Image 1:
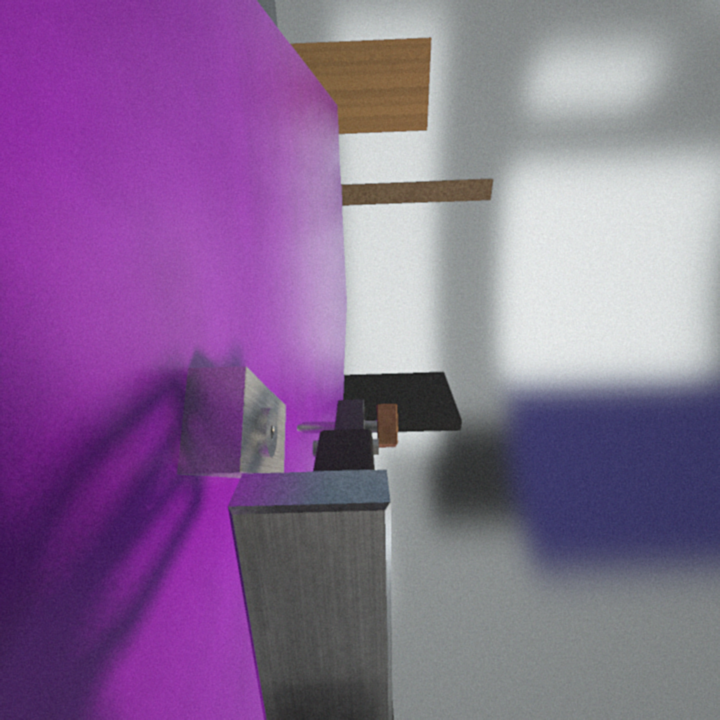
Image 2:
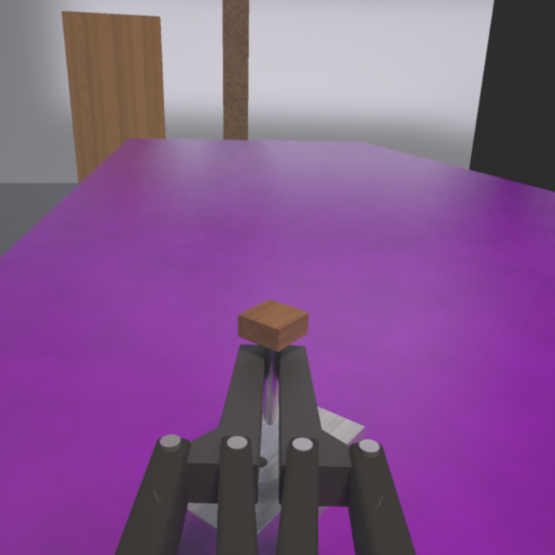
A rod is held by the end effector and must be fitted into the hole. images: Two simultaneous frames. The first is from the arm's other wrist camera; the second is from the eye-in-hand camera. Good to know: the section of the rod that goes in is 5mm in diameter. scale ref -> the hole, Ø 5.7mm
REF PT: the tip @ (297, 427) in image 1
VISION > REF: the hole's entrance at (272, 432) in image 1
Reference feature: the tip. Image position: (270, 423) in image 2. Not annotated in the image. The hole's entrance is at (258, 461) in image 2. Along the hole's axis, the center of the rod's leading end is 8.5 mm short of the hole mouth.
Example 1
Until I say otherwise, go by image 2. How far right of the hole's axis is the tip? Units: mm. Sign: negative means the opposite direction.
3.6
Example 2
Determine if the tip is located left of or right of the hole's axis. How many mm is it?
3.6 mm right
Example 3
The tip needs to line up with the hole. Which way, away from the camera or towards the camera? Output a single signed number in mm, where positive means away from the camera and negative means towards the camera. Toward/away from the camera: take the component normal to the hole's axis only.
-9.3
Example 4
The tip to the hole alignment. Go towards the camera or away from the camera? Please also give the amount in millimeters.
9.3 mm towards
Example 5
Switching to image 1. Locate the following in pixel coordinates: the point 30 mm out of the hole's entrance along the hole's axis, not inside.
(347, 429)
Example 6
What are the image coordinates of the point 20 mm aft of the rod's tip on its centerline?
(345, 427)
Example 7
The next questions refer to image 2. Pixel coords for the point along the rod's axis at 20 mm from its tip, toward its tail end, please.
(271, 372)
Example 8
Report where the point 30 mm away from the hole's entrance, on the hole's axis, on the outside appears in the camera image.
(260, 381)
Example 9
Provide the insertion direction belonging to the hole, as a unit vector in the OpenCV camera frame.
[-0.03, 0.94, 0.33]
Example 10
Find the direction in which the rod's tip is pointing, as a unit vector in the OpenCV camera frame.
[-0.03, 0.93, 0.35]
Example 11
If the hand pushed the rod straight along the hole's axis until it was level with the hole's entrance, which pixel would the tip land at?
(269, 444)
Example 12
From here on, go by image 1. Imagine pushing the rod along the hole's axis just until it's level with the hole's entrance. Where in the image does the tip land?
(277, 428)
